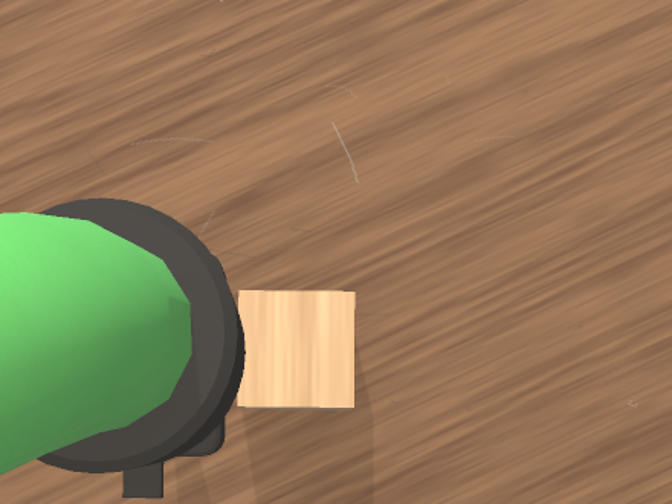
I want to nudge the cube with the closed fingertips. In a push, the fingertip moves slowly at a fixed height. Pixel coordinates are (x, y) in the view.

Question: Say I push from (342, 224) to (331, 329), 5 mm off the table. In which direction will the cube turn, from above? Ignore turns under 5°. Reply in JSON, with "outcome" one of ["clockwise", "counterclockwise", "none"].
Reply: {"outcome": "clockwise"}
